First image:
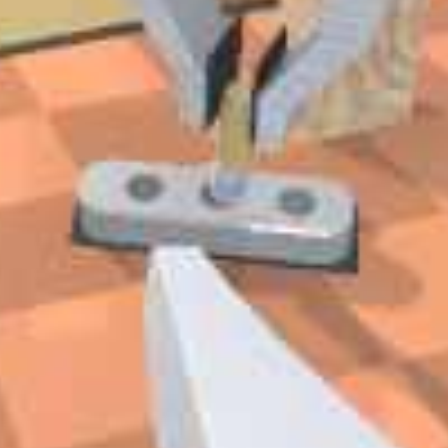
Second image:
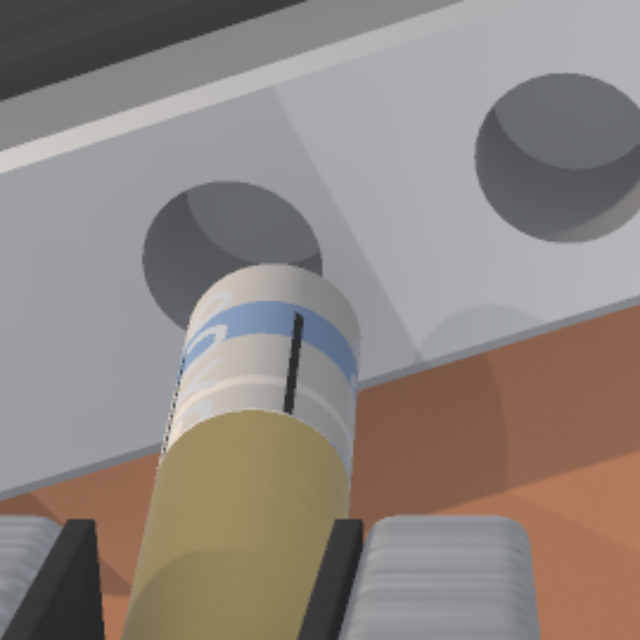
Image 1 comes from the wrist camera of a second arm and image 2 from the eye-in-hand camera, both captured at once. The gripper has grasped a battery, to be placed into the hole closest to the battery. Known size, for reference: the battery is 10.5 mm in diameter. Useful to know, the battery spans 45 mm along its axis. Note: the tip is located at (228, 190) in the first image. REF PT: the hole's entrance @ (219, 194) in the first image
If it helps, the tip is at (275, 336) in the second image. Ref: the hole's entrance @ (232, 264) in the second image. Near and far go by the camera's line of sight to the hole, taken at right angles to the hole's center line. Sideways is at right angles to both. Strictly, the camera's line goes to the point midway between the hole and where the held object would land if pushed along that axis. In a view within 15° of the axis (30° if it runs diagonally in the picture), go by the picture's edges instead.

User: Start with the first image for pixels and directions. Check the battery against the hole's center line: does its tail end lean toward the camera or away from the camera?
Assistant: toward

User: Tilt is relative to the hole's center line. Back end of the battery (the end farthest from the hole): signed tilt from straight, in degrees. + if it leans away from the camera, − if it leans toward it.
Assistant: -6°

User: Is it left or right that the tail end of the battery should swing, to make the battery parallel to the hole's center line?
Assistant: left

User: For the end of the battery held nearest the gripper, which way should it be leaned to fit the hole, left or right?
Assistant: left

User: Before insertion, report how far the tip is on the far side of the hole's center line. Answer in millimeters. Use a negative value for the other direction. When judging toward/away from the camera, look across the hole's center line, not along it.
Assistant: -3.3

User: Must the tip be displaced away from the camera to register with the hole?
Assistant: yes

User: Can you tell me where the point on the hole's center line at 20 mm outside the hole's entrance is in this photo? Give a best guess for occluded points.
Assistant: (221, 148)

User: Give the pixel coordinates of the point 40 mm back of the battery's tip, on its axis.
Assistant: (243, 103)

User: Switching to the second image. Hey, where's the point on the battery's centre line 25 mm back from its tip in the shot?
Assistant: (240, 579)

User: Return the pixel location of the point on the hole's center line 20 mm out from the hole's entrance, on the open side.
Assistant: (162, 412)

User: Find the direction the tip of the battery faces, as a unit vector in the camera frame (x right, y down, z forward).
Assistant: [-0.10, -0.38, 0.92]

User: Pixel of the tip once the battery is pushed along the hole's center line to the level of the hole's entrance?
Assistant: (291, 296)

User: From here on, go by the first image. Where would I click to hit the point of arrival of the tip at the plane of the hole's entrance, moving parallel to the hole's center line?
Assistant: (227, 203)

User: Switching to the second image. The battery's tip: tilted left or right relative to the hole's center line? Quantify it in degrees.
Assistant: left, 7°

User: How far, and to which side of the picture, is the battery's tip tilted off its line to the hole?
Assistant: 7° to the left
